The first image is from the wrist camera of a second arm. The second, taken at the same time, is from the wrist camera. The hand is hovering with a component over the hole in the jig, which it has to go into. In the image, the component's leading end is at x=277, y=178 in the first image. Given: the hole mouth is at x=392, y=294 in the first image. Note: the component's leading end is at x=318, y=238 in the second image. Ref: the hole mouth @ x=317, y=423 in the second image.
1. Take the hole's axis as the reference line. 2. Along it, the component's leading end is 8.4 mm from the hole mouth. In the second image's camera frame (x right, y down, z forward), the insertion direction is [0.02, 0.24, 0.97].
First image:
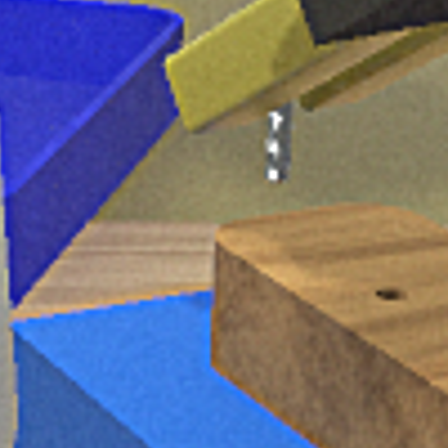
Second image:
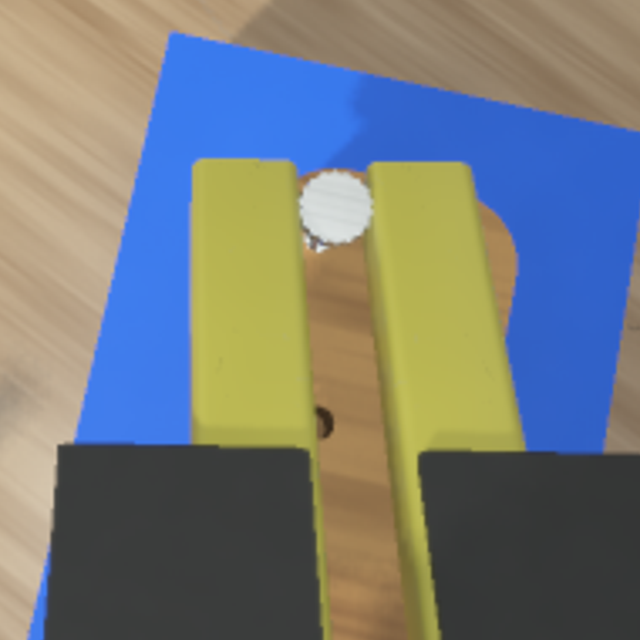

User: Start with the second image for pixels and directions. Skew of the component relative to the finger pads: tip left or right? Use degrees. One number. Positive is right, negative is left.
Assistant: 0

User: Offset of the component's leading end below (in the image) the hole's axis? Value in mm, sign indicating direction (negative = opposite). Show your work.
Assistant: Tip at x=318, y=238, hole at x=317, y=423
Gap along the axis ≈ 8.4 mm
Pushed straight in, it lands at x=310, y=251
Its miss has a component of 172.0 px toward the top of the picture
Scale that way ≈ 9.01 px/mm
Offset = 172.0 / 9.01 = 19.1 mm
Final answer: -19.1

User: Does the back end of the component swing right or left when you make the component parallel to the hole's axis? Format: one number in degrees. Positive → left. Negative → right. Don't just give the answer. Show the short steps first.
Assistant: Tip at x=318, y=238
10 mm back along its center line: x=327, y=221
If it were straight, that would be at x=327, y=221
The difference has a component of 0.0 px right
At about 9.9 px/mm, that's 0.0 / 9.9 = 0.0 mm
Its back end leans asin(0.0 / 10) = 0° that way
Final answer: 0
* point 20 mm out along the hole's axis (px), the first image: x=405, y=122
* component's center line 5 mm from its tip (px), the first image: x=279, y=137
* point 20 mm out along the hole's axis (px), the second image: x=337, y=411
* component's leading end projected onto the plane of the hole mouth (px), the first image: x=273, y=246

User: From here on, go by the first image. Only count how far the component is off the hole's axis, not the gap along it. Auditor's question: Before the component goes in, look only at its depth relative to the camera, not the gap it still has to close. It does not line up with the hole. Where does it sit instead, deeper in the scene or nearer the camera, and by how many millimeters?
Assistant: Deeper in the scene, 13.1 mm

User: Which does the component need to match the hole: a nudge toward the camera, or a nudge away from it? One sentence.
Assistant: It needs a nudge toward the camera.
